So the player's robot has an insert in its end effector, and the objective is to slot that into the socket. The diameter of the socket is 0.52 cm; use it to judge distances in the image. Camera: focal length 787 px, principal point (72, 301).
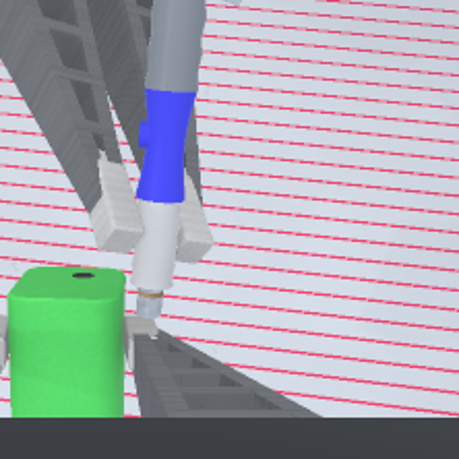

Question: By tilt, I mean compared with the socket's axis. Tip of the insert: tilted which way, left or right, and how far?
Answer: 4° to the left
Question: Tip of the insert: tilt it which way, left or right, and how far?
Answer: 4° to the right
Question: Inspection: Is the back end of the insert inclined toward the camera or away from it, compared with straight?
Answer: The back end is inclined 4° toward the camera.
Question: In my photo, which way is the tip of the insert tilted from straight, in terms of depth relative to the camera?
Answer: Away from the camera
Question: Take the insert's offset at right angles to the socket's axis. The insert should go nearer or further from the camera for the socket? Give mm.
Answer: Further, 30.6 mm.
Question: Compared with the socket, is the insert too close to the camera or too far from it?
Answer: Too close
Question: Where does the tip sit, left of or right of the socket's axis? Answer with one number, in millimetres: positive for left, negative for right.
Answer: -13.6
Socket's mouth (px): (83, 275)
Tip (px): (148, 314)
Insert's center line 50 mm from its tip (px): (176, 38)
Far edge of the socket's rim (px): (83, 272)
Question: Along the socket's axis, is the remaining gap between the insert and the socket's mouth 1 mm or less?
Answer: Yes
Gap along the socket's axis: 0.4 mm
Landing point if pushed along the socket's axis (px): (148, 316)
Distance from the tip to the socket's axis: 33.5 mm
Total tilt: 6°
